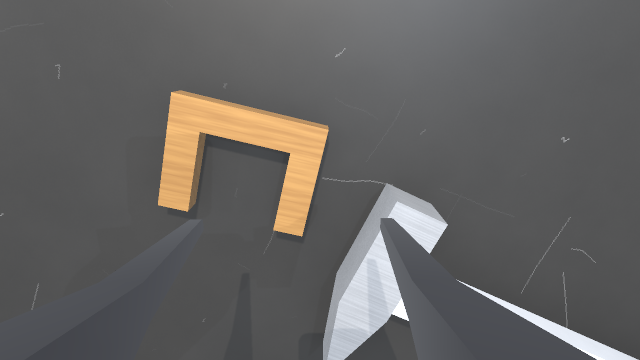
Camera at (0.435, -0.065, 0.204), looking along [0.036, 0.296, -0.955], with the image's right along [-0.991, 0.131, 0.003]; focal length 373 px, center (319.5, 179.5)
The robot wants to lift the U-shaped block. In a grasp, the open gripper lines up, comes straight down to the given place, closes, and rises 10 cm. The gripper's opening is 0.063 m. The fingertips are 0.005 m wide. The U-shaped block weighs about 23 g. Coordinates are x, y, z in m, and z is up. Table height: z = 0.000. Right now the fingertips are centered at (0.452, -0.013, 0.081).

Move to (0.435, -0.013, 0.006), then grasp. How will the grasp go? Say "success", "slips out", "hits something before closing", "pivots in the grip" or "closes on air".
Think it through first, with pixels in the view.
Open fingertips: (273, 163) and (388, 163)
Their height above the table: 0.006 m
Way in: clear.
The fingers overlap it by 0.007 m from their tips.
Width at the pads: 0.017 m
Once gripped, the pads press on it about 10° from head-on.
Weight: about 23 g
Center of mass: (245, 154), 0.034 m horizontally from the middle of where it's gripped
The pads can hold that.
Answer: success

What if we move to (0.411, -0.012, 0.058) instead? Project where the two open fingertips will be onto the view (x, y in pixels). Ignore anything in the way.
(316, 189) and (469, 188)
